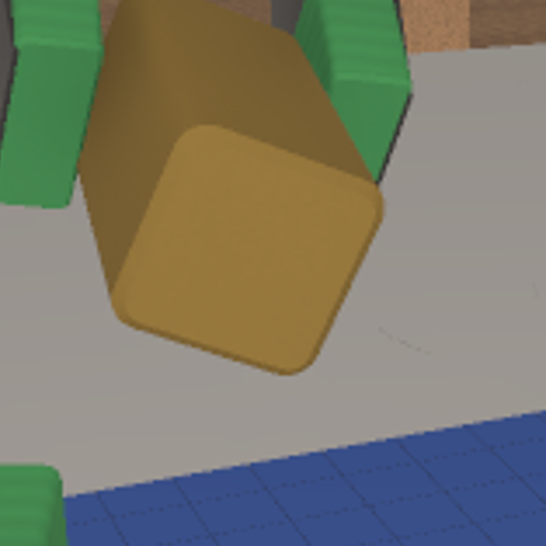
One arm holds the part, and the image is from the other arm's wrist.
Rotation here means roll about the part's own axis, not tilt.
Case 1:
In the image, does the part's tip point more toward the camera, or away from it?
Toward

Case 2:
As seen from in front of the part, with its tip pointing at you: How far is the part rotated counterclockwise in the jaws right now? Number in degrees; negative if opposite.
-14

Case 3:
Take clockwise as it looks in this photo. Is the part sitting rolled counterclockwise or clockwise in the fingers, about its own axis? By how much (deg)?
14 degrees clockwise

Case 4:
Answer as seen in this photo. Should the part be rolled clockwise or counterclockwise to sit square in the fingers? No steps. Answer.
Counterclockwise
